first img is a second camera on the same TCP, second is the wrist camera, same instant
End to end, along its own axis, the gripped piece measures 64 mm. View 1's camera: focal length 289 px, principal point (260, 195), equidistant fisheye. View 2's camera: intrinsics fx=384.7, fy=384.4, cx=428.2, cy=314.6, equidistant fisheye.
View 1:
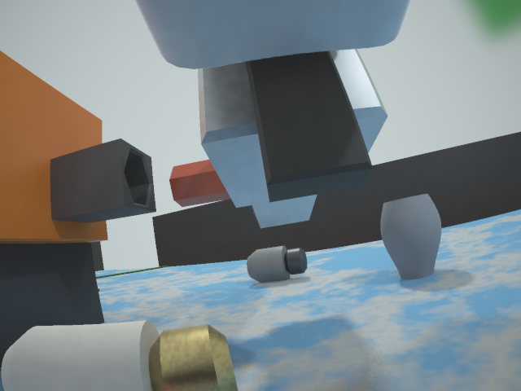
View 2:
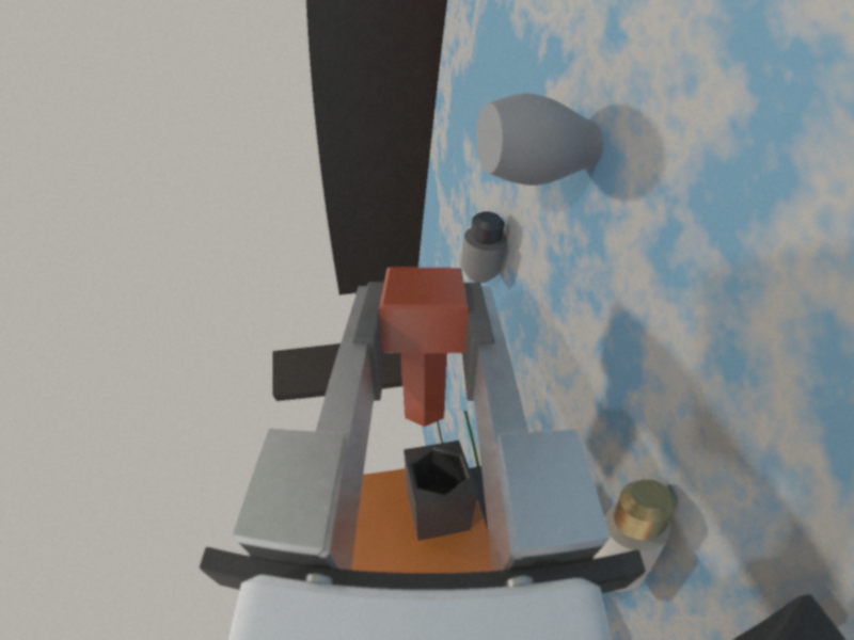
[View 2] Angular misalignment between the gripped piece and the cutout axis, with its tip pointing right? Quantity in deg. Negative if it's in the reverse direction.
0
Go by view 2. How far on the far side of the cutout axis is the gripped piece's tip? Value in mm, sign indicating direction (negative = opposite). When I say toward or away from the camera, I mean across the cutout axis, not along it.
+28.2
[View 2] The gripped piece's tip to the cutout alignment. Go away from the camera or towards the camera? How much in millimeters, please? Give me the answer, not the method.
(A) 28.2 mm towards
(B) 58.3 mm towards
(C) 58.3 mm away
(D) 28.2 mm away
A
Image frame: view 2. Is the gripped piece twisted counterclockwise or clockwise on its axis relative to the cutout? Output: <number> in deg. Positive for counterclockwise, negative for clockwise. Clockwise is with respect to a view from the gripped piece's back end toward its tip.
-12
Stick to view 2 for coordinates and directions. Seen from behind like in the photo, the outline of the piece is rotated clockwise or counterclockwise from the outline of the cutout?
clockwise
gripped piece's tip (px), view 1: (176, 187)
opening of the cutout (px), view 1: (139, 178)
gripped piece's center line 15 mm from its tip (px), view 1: (206, 181)
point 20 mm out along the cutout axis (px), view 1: (186, 168)
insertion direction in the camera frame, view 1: [-0.99, 0.16, 0.03]
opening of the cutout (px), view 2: (439, 470)
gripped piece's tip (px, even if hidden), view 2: (424, 411)
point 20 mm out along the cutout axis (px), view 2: (440, 440)
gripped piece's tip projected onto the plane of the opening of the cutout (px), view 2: (424, 419)
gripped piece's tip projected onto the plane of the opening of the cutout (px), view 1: (165, 189)
